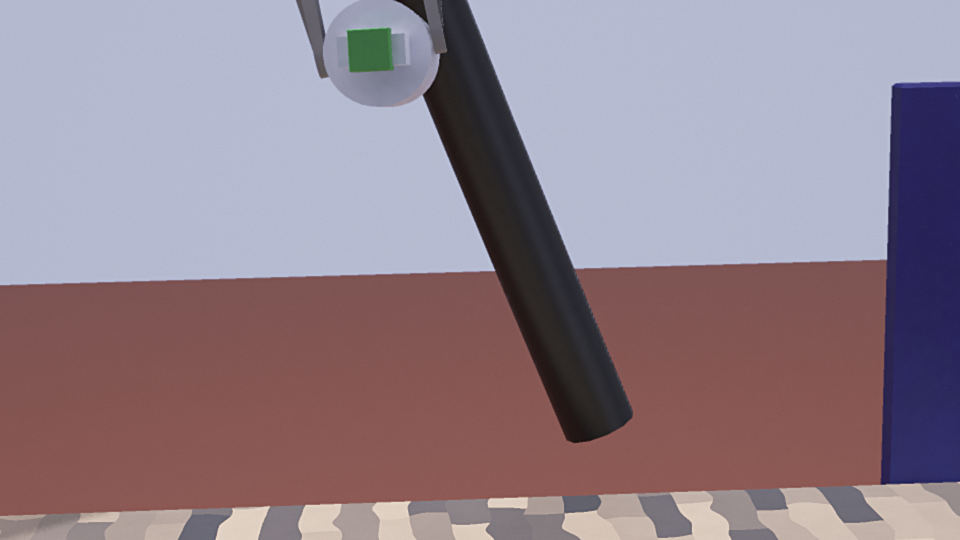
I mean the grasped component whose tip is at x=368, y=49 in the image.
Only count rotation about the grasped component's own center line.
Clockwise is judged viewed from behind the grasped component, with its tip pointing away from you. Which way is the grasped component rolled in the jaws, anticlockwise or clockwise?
Anticlockwise

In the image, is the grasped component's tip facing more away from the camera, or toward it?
Toward

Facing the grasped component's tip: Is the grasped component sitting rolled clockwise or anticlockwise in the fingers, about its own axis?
Clockwise

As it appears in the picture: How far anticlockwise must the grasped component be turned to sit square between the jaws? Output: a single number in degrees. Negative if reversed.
9

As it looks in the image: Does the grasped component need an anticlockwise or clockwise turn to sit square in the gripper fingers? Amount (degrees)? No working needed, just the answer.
Anticlockwise, 9 deg
